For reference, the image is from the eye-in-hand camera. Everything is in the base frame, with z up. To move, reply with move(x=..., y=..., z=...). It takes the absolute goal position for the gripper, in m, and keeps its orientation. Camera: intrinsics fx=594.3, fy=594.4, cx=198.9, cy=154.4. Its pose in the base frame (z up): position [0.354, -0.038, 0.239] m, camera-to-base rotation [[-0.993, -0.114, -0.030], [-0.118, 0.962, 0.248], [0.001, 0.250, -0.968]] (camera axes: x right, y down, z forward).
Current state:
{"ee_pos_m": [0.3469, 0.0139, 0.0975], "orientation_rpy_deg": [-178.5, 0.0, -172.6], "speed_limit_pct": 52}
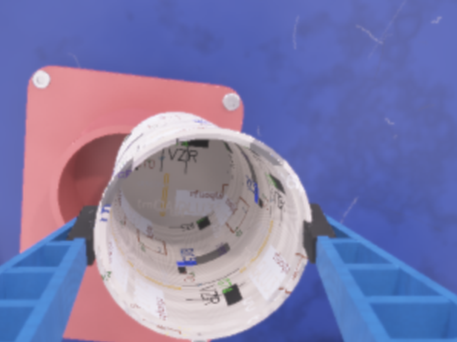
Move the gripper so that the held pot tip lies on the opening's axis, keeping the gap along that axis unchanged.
move(x=0.3637, y=0.0270, z=0.0975)

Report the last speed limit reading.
52%

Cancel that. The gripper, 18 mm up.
move(x=0.3469, y=0.0139, z=0.1155)
